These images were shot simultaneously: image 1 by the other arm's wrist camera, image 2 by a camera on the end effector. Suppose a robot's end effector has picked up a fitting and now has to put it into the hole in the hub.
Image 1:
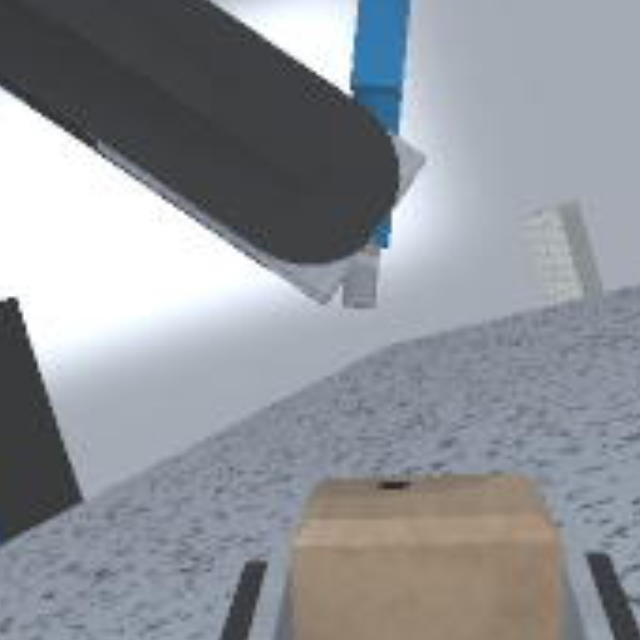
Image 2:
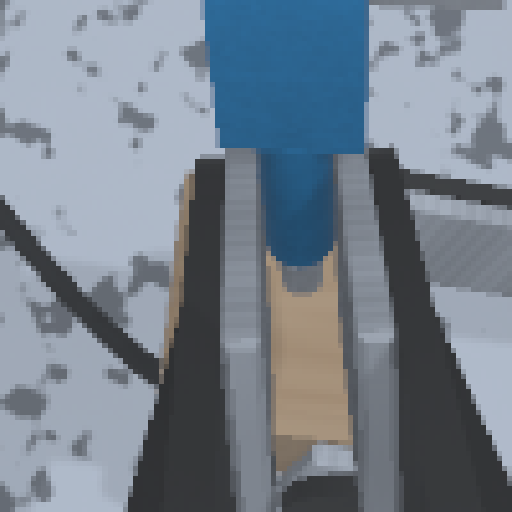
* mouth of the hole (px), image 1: (393, 485)
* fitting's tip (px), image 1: (358, 306)
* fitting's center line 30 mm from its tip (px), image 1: (381, 45)
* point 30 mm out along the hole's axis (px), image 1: (386, 223)
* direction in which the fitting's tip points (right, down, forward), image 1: [-0.07, 1.00, -0.04]
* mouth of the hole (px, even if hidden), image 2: (235, 323)
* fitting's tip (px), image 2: (302, 277)
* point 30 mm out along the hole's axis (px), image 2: (274, 194)
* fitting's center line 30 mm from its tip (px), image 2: (291, 67)
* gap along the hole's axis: 21.0 mm
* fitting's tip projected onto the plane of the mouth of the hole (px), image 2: (271, 358)
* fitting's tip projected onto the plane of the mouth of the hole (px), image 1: (364, 494)
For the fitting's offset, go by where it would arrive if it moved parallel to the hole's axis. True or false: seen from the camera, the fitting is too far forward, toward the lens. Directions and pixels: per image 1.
True
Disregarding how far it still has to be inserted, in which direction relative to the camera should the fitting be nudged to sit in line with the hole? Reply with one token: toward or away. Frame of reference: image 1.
away
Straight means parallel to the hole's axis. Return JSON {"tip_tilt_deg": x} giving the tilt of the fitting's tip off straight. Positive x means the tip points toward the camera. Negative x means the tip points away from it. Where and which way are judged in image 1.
{"tip_tilt_deg": 10.0}
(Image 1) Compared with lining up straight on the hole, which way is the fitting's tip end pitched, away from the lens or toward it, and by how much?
Toward the lens, 10.0°
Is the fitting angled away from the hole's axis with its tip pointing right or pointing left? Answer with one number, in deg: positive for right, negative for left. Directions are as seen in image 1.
-6.0
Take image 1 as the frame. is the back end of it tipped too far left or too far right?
right
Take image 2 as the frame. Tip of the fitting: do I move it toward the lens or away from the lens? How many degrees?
Away from the lens, 3.4°
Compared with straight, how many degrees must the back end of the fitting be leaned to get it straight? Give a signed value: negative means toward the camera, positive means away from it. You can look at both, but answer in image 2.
-3.4°
